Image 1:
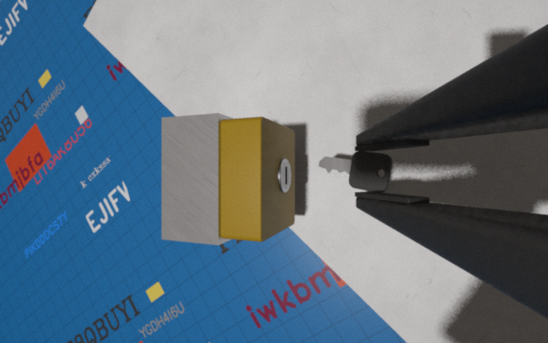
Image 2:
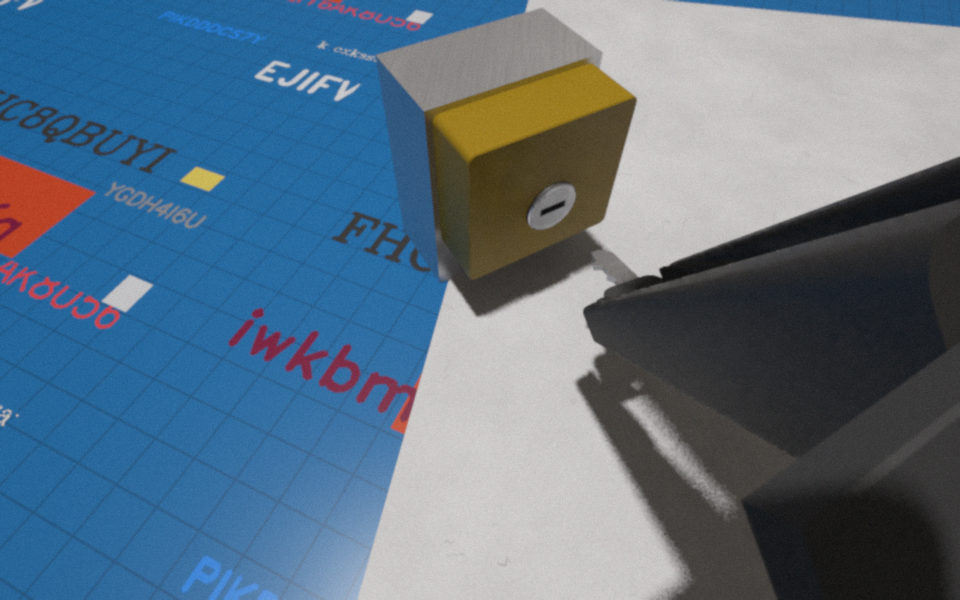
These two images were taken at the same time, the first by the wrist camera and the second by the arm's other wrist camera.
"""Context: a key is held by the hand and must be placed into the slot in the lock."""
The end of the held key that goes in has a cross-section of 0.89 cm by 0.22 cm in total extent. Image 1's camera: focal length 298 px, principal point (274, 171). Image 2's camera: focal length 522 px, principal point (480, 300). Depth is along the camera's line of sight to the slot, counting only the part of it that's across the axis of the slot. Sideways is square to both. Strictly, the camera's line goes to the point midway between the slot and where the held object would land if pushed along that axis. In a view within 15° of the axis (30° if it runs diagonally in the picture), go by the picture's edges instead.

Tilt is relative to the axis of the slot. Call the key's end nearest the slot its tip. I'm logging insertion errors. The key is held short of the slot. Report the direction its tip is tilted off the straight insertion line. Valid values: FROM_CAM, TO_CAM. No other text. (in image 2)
FROM_CAM
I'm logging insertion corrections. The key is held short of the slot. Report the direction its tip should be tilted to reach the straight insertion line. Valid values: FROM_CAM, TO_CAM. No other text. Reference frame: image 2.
TO_CAM
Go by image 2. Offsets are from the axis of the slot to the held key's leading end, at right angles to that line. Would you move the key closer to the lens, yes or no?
Yes
